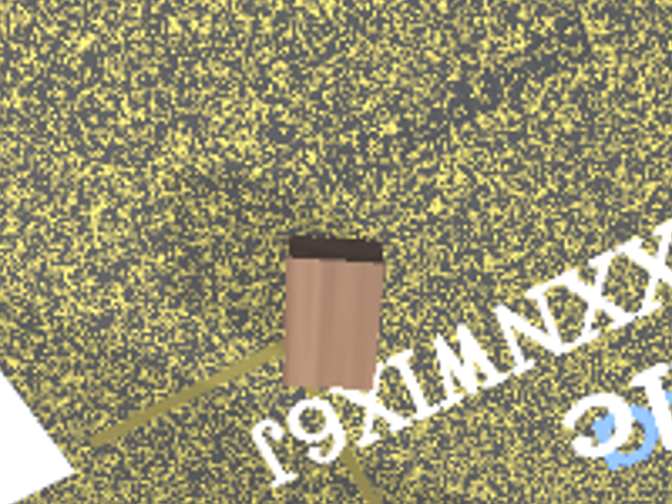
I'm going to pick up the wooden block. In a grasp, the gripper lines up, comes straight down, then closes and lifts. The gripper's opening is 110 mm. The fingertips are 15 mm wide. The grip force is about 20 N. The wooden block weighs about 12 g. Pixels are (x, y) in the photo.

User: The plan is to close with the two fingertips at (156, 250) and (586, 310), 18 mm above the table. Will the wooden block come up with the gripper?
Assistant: Yes.
